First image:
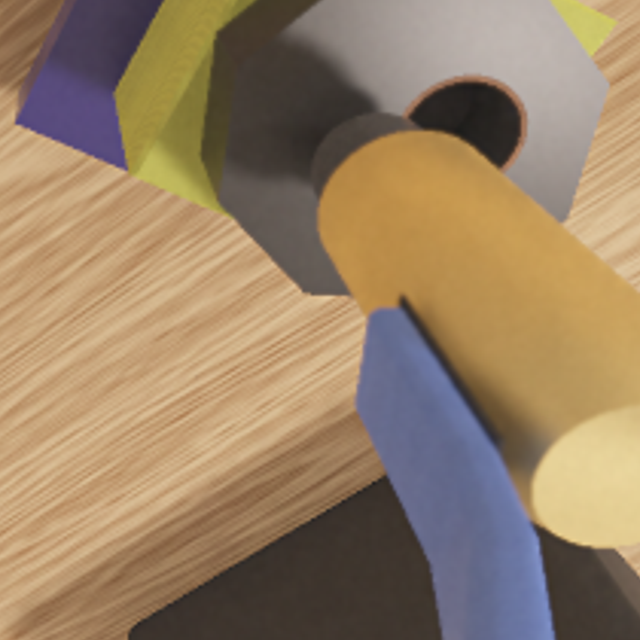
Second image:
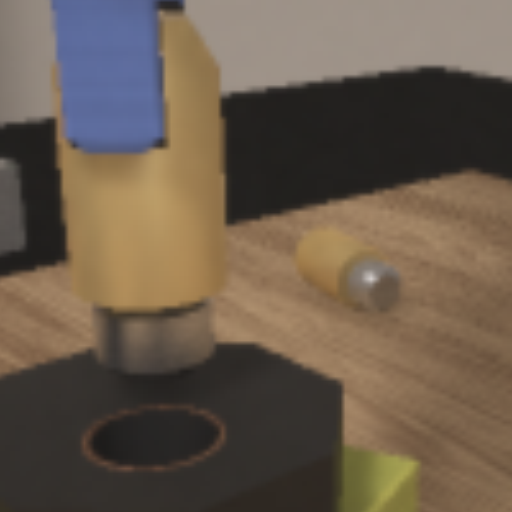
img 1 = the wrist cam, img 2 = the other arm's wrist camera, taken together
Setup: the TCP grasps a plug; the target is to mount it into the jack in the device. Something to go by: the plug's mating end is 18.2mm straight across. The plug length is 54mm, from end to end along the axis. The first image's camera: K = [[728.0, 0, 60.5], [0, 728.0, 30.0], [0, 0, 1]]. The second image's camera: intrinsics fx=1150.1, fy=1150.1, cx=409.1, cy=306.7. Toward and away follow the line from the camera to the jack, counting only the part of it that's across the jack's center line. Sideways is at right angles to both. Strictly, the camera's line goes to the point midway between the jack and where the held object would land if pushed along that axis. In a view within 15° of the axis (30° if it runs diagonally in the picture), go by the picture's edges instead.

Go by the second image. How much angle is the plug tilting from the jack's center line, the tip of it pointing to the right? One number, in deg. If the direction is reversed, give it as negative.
0.0
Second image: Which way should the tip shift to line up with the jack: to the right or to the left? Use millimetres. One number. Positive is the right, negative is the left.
-1.1
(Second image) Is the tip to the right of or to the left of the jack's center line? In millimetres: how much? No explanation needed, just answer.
1.1 mm right
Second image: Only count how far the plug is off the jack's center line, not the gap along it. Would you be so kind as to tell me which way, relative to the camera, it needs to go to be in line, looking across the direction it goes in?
Toward the camera
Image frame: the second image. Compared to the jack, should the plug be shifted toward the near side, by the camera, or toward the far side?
Toward the near side, 16.4 mm.
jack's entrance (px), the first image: (460, 136)
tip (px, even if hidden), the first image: (364, 159)
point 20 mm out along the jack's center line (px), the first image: (541, 206)
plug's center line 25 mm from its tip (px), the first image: (448, 261)
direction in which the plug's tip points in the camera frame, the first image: [0.00, -0.31, 0.95]
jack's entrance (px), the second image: (154, 436)
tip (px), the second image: (156, 366)
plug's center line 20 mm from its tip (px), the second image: (148, 245)
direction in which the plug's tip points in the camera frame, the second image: [-0.01, 0.93, 0.35]
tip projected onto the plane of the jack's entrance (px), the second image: (158, 389)
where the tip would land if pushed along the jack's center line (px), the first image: (354, 147)
